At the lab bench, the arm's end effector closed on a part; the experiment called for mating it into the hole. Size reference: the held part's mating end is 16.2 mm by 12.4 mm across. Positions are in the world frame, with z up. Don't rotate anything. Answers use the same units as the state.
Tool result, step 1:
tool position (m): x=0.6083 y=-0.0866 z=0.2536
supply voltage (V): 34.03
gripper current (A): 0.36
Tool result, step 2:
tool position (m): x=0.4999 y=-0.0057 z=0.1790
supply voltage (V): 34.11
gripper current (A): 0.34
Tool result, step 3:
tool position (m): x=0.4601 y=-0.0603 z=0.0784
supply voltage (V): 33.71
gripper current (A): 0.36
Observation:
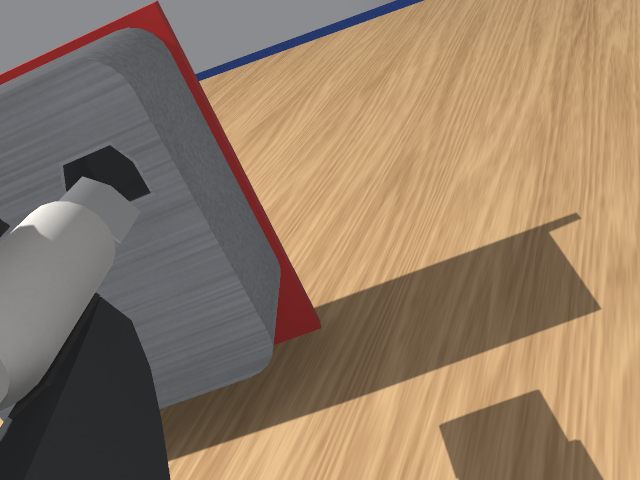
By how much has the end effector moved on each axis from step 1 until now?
x=-0.1482 y=0.0263 z=-0.1752
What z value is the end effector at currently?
0.0784 m
